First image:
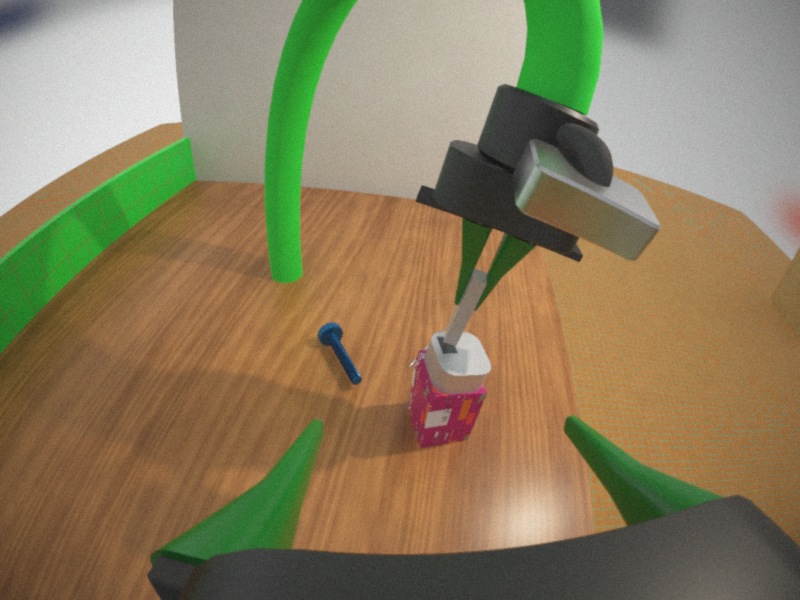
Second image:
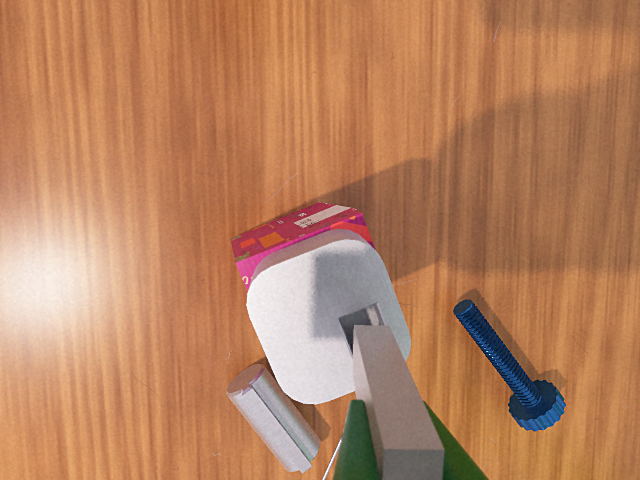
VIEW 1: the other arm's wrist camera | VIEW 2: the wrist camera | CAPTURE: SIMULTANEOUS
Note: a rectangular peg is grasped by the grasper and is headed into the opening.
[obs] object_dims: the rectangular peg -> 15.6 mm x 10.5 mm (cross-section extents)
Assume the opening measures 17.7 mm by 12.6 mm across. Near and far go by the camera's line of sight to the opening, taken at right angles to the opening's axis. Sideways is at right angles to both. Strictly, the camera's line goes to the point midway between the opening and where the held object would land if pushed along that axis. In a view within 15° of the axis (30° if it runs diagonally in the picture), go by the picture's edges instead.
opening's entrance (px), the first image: [447, 345]
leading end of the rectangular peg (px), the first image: [450, 337]
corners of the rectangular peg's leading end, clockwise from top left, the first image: [445, 329], [457, 333], [456, 346], [443, 342]
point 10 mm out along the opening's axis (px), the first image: [451, 336]
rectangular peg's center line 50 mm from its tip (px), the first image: [474, 287]
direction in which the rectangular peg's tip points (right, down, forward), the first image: [-0.26, 0.77, 0.59]
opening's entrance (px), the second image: [367, 337]
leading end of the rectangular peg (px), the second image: [370, 350]
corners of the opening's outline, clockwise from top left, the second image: [338, 319], [376, 304], [396, 355], [358, 369]
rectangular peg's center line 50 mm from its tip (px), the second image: [401, 452]
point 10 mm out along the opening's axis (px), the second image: [373, 349]
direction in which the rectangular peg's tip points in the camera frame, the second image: [-0.02, -0.18, 0.98]
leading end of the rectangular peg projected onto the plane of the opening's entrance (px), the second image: [366, 341]
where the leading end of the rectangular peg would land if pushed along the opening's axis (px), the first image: [447, 344]
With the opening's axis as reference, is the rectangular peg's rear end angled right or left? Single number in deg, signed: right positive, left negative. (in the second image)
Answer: -3
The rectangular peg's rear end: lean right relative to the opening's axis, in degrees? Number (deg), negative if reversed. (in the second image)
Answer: -3
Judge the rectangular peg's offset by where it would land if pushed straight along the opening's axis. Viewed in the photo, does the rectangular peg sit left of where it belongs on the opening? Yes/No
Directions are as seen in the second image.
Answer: Yes
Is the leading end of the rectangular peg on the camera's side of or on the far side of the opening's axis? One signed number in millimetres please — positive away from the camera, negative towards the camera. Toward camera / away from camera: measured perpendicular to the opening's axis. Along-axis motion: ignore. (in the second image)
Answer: 1.1
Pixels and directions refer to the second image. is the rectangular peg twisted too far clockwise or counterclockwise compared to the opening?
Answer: clockwise
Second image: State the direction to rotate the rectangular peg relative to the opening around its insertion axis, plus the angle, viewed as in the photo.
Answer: counterclockwise, 22°
